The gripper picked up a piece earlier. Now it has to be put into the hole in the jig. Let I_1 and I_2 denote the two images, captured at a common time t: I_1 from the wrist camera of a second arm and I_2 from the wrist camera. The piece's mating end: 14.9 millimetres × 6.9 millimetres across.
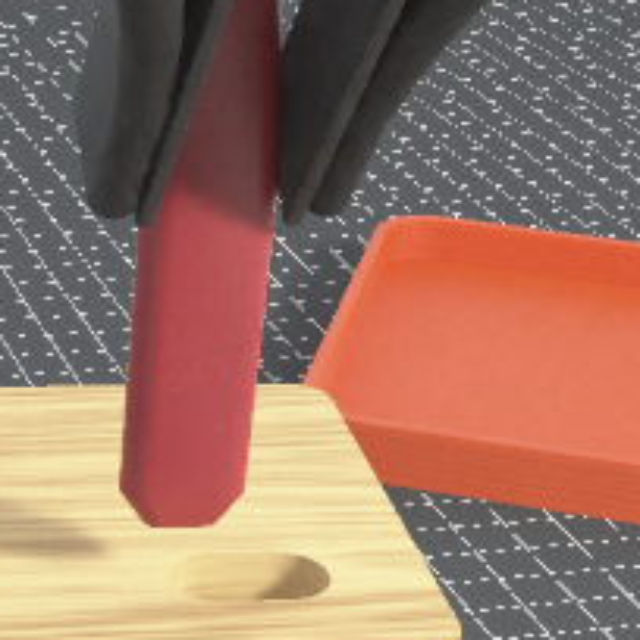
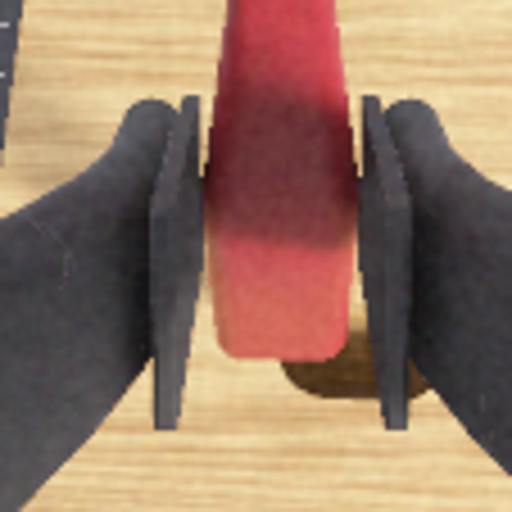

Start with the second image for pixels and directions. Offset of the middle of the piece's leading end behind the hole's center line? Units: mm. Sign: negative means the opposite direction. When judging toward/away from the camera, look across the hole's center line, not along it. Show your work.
The second image: lower end at (280, 343), hole at (362, 350)
The first image: lower end at (179, 519), hole at (247, 575)
Let g be the gap along the axis, d the offset away from the second image's camera, and s the offset to the right in the second image
s ≈ -9.6 mm
In the second image it looks -0.3 mm out along the axis: 0.3 g + 0.95 d + 0.08 s = -0.3
In the first image it looks 5.7 mm out along the axis: 0.89 g + 0.45 d + 0.12 s = 5.7
Solving: g = 8.9 mm, d = -2.3 mm
Answer: -2.3

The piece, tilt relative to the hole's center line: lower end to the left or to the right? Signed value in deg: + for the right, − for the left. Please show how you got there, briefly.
Lower end at (280, 343)
50 mm back along its center line: (280, 157)
If it were straight, that would be at (275, 166)
The difference has a component of 5.2 px to the right
At about 11.45 px/mm, that's 5.2 / 11.45 = 0.5 mm
Its tail end leans asin(0.5 / 50) = 1° that way, so its lower end points to the left
Answer: -1

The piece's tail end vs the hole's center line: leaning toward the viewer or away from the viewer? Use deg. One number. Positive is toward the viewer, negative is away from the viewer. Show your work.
Lower end at (280, 343)
50 mm back along its center line: (280, 157)
If it were straight, that would be at (275, 166)
The difference has a component of 8.6 px away from the viewer
At about 10.45 px/mm, that's 8.6 / 10.45 = 0.8 mm
Its tail end leans asin(0.8 / 50) = 1° that way, so its lower end points toward the viewer
Answer: -1
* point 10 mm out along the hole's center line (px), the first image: (255, 501)
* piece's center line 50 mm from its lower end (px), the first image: (218, 86)
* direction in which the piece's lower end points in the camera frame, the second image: [0.00, 0.42, 0.91]
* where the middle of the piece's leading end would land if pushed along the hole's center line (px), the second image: (281, 366)
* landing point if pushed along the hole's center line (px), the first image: (173, 587)

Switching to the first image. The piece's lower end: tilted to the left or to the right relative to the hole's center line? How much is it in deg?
0 degrees
